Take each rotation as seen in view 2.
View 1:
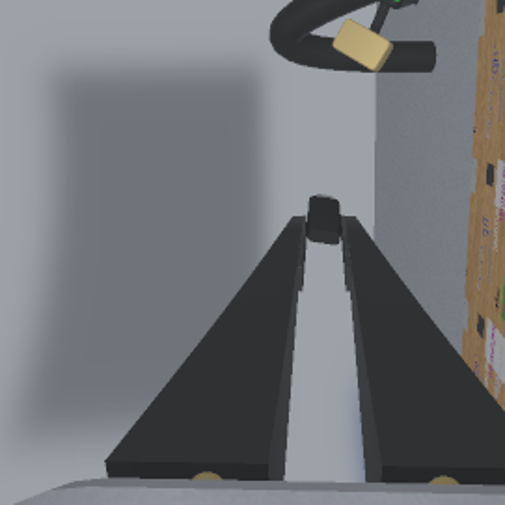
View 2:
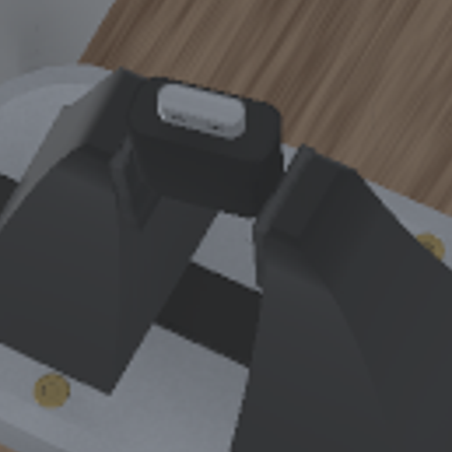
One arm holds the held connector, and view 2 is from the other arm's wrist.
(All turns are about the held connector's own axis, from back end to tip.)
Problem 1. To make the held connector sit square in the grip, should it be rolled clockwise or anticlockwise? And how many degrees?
clockwise, 9°
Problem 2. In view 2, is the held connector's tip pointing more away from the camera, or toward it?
toward
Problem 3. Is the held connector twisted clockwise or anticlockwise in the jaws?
anticlockwise
